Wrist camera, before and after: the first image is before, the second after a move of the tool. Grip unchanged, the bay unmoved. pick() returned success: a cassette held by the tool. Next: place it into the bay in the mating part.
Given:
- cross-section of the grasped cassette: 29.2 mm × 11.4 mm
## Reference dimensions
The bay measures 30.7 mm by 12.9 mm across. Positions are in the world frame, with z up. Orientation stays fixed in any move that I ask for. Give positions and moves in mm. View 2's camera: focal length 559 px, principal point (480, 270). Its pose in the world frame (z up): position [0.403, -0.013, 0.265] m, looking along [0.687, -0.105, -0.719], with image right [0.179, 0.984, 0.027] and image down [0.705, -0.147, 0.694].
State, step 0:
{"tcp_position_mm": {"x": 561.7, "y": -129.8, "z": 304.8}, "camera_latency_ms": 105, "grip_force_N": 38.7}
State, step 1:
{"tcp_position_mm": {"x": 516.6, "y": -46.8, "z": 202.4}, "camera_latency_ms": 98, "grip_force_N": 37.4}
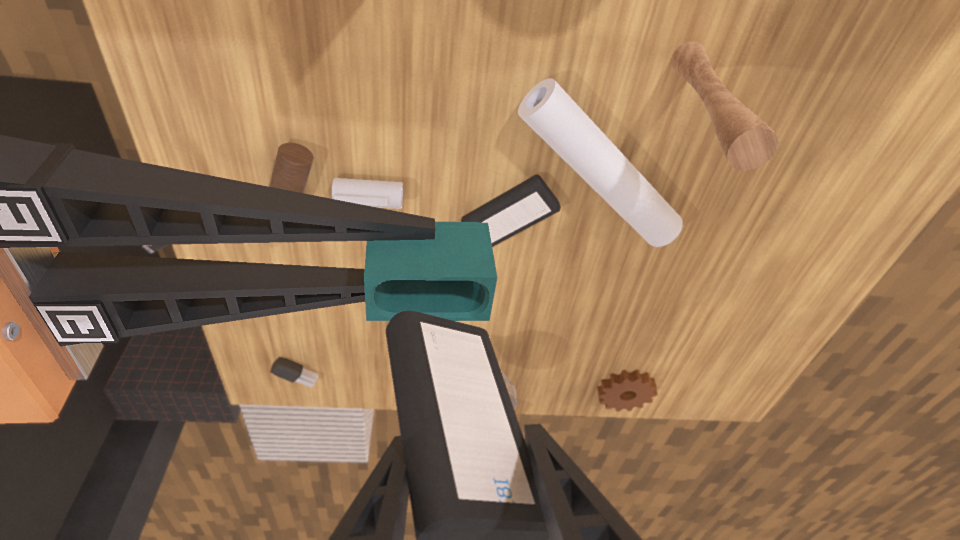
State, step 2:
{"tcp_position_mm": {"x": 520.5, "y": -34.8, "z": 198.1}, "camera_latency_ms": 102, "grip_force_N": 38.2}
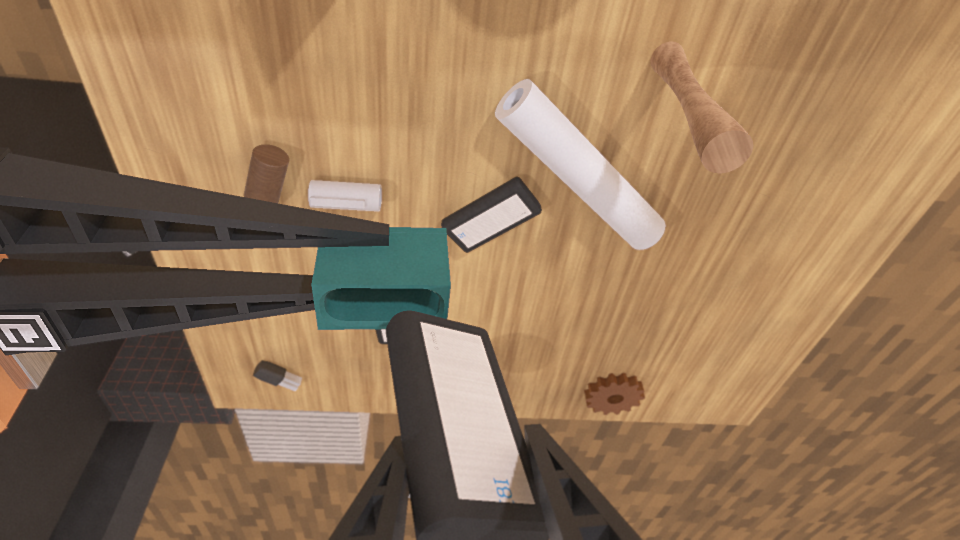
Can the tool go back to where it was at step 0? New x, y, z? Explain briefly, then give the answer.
Now at {"x": 520.5, "y": -34.8, "z": 198.1}
Move by {"x": 41.2, "y": -95.0, "z": 106.7}
x: 520.5 + 41.2 = 561.7
y: -34.8 - 95.0 = -129.8
z: 198.1 + 106.7 = 304.8
Final answer: {"x": 561.7, "y": -129.8, "z": 304.8}
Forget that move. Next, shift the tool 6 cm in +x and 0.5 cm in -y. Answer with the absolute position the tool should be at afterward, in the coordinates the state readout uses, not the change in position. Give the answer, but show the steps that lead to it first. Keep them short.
Now at {"x": 520.5, "y": -34.8, "z": 198.1}
Move by {"x": 60.0, "y": -5.0, "z": 0.0}
x: 520.5 + 60.0 = 580.5
y: -34.8 - 5.0 = -39.8
z: 198.1 + 0.0 = 198.1
Final answer: {"x": 580.5, "y": -39.8, "z": 198.1}
